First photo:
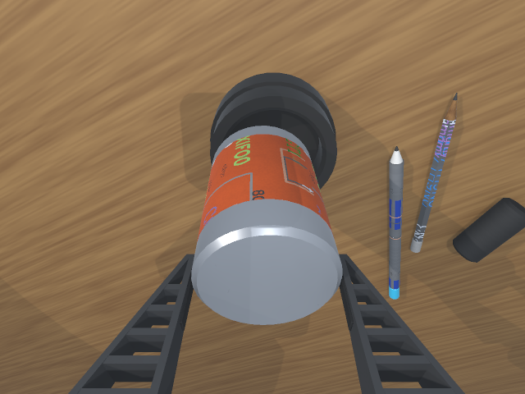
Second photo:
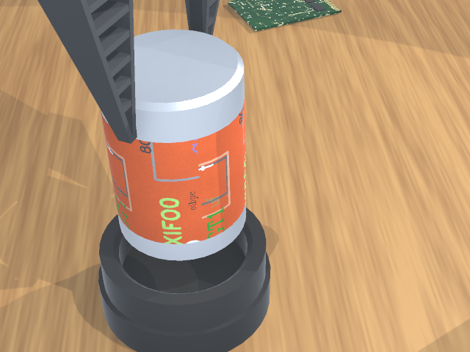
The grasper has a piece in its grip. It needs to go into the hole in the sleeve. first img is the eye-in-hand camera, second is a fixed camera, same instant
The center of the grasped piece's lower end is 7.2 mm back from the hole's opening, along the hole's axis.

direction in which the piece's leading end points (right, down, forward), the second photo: [0.02, 0.76, 0.65]
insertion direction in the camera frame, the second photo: [0.01, 0.78, 0.62]
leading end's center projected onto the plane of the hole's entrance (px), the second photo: [184, 231]
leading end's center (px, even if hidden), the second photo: [183, 218]
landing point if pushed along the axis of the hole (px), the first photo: [262, 162]
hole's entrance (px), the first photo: [273, 158]
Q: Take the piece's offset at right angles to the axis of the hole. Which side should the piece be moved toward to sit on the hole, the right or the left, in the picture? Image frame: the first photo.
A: right
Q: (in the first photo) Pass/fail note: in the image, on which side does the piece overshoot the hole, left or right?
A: Left
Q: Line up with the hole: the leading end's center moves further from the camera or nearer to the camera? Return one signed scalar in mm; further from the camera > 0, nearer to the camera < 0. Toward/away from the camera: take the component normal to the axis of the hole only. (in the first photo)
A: -2
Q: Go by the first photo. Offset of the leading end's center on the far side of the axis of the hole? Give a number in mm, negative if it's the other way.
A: +2
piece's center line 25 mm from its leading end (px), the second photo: [178, 169]
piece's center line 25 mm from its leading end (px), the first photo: [263, 200]
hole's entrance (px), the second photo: [183, 242]
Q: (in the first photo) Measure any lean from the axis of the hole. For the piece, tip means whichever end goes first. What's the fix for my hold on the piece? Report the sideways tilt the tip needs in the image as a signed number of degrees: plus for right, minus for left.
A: 2.1°
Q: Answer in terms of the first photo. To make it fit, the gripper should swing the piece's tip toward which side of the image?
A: Right
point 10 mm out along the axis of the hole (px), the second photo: [181, 223]
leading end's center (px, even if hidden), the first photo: [262, 170]
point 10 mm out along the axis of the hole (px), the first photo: [273, 168]
